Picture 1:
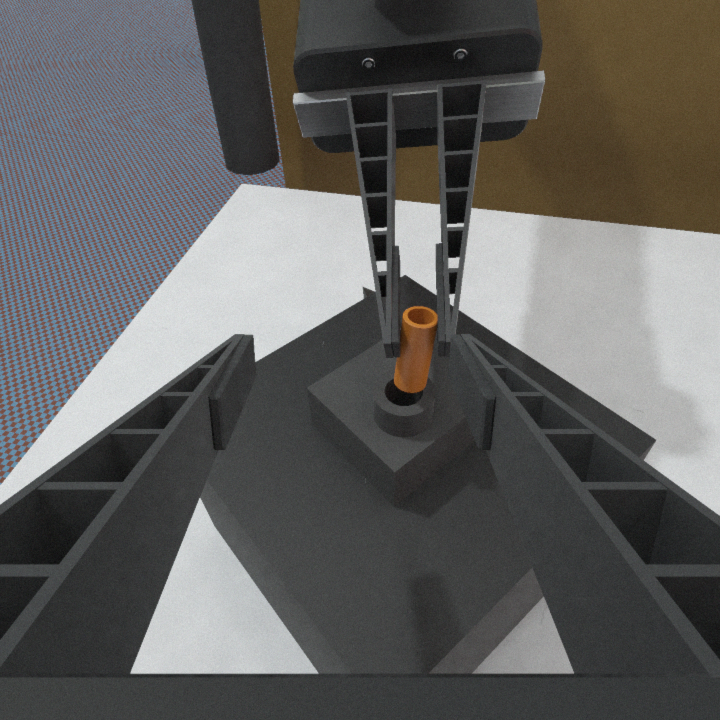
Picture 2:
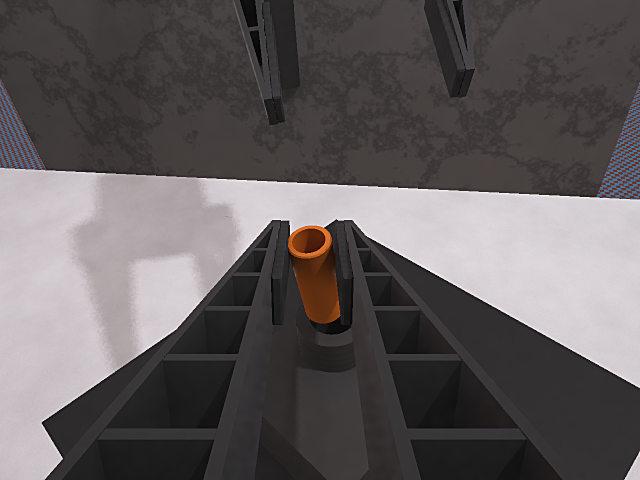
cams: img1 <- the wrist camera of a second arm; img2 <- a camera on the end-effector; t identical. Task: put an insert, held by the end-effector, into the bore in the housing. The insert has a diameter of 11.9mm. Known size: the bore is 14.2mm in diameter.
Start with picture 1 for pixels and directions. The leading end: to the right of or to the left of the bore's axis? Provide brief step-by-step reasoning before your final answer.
Leading end at (410, 381), bore at (403, 391)
Gap along the axis ≈ 5.1 mm
Pushed straight in, it lands at (409, 390)
Its miss has a component of 5.8 px right
Scale that way ≈ 2.71 px/mm
Offset = 5.8 / 2.71 = 2.1 mm
So: Right

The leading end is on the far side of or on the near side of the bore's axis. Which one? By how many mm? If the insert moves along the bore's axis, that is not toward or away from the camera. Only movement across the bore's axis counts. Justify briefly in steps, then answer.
Picture 1: leading end at (410, 381), bore at (403, 391)
Picture 2: leading end at (324, 307), bore at (332, 316)
Let g be the gap along the axis, d the offset away from picture 1's camera, and s the offset to the right in picture 1
s ≈ 2.1 mm
In picture 1 it looks 3.7 mm out along the axis: 0.64 g + 0.77 d - 0.01 s = 3.7
In picture 2 it looks 3.0 mm out along the axis: 0.65 g - 0.76 d + 0.03 s = 3.0
Solving: g = 5.2 mm, d = 0.5 mm
So: Far side, 0.5 mm

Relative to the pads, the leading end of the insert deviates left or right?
Left

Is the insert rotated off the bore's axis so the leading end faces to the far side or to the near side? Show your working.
If it were straight, the insert would be seen about 41° from end-on
It's seen about 47° from end-on
Its rear end leans 47 - 41 = 6° to the far side, so its leading end points to the near side
So: Near side

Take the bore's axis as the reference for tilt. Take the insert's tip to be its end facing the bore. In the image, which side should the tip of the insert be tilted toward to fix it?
Right

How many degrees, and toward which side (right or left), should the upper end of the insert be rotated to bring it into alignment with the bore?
5° to the left
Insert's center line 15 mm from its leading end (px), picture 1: (415, 350)
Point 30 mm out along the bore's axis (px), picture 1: (406, 332)
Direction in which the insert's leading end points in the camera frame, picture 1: [-0.05, 0.74, 0.67]
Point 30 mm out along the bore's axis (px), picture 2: (327, 244)
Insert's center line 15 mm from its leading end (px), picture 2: (317, 275)
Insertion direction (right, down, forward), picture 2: [0.07, 0.75, 0.66]
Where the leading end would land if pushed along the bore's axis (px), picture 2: (325, 318)

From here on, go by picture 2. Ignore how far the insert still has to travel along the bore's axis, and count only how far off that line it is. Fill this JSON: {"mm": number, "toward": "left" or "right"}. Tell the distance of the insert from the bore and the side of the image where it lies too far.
{"mm": 2.2, "toward": "left"}

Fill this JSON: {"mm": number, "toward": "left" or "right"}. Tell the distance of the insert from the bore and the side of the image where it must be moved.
{"mm": 2.2, "toward": "right"}
